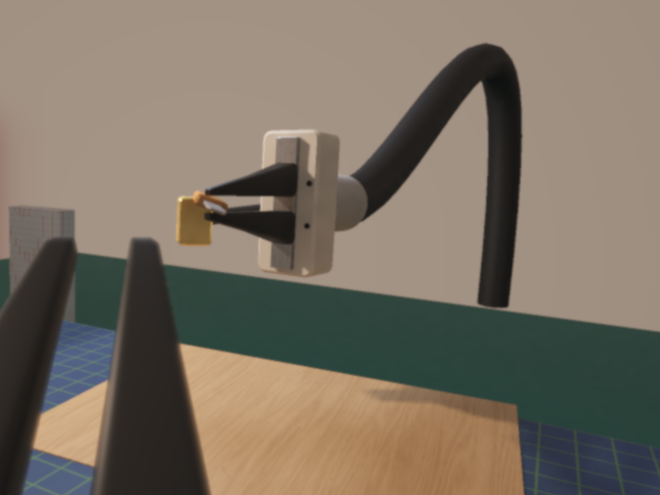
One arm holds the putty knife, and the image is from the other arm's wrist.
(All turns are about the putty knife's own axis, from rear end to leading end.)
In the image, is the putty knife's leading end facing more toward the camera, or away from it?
toward
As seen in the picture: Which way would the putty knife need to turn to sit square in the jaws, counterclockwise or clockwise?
counterclockwise
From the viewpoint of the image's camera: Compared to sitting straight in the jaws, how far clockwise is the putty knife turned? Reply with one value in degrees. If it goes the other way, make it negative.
18
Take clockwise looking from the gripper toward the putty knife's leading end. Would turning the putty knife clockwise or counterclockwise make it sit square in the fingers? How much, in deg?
18 deg clockwise
